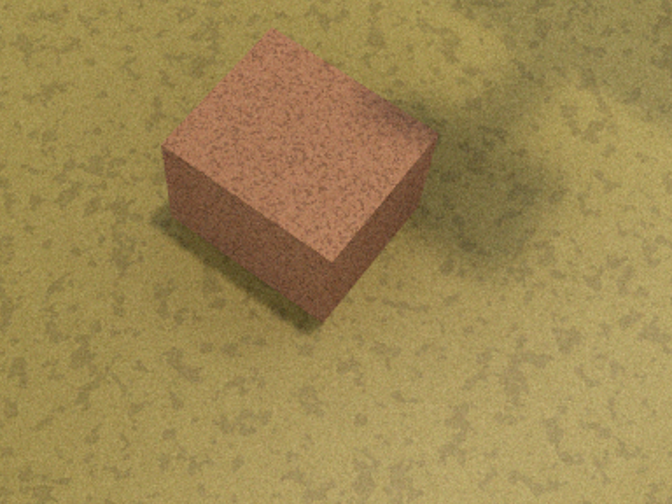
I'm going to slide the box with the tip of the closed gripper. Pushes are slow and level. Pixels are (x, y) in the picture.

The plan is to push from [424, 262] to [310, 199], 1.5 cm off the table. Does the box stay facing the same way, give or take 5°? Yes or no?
Yes
